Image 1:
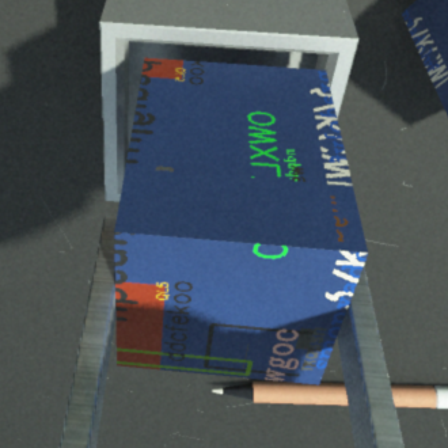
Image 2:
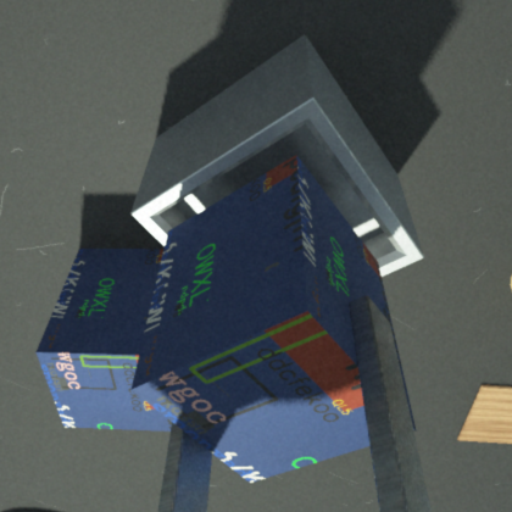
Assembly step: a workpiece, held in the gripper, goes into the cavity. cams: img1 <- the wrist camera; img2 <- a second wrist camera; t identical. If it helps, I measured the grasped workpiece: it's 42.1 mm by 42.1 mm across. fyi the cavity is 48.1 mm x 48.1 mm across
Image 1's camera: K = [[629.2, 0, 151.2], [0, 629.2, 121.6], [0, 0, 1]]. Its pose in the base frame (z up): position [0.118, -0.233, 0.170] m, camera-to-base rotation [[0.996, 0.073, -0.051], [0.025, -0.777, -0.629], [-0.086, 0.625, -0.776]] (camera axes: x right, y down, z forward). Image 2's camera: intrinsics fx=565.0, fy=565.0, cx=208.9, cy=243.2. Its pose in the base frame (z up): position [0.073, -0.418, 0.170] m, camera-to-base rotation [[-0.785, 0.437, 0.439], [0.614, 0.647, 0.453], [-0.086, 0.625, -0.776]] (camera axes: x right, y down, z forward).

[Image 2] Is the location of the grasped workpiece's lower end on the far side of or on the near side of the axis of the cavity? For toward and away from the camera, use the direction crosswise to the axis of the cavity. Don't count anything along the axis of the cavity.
Far side
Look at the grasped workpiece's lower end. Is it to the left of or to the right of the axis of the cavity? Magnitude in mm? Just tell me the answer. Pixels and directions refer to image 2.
Left, 1.3 mm
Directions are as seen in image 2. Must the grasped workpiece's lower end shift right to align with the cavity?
Yes
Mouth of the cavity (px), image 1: (216, 130)
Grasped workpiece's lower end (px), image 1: (225, 133)
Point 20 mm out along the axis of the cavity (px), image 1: (215, 185)
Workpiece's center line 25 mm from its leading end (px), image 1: (226, 205)
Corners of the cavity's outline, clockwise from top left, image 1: (123, 44), (329, 58), (294, 203), (123, 189)
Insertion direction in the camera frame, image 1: [0.09, -0.63, 0.78]
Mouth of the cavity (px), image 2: (278, 236)
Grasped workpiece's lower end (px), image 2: (273, 246)
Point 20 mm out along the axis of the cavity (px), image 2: (278, 284)
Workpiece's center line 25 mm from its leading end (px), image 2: (273, 310)
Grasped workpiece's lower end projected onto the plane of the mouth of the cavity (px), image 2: (273, 242)
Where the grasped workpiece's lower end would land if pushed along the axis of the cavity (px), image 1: (225, 128)
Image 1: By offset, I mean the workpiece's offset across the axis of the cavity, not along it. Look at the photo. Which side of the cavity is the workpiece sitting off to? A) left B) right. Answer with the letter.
B
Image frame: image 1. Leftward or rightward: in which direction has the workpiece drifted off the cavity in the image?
Rightward
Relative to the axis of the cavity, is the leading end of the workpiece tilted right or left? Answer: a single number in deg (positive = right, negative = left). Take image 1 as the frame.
0.0
